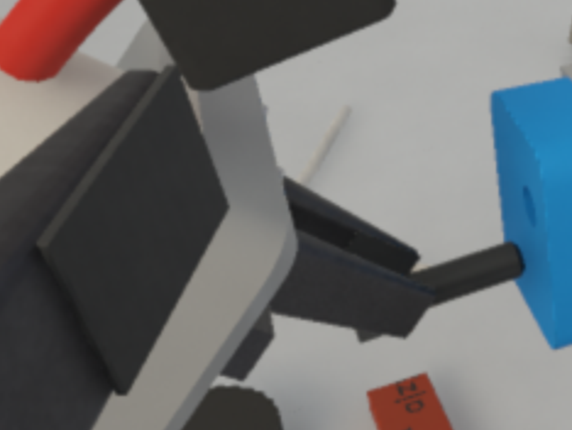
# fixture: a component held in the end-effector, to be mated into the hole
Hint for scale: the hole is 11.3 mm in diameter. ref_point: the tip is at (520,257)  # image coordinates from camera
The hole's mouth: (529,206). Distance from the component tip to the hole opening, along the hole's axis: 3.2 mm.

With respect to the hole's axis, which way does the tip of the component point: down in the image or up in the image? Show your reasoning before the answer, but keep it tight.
Tip at (520,257)
20 mm back along its center line: (448,281)
If it were straight, that would be at (447,276)
The difference has a component of 5.0 px down in the image
At about 3.79 px/mm, that's 5.0 / 3.79 = 1.3 mm
Its rear end leans asin(1.3 / 20) = 4° that way, so its tip points up in the image
So: Up
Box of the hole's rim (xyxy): [523, 185, 536, 226]
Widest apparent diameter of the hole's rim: 42 px
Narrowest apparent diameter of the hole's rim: 9 px
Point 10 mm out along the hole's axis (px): (492,215)
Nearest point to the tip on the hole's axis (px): (517,209)
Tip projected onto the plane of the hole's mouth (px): (532,254)
